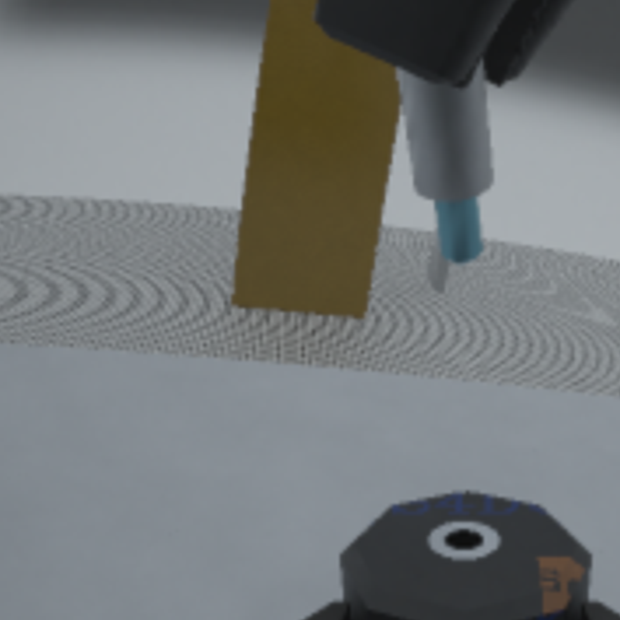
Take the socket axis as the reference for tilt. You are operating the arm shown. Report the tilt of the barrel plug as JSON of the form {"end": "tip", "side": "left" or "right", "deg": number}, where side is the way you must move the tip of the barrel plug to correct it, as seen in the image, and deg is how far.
{"end": "tip", "side": "left", "deg": 5}

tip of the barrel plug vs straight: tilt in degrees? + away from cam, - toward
+21°

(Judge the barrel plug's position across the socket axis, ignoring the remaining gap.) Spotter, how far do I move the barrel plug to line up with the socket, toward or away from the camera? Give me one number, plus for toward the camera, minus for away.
+2.4 mm

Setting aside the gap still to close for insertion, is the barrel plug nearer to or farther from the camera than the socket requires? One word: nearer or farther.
farther

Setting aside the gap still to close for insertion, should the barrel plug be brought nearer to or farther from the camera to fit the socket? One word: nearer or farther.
nearer
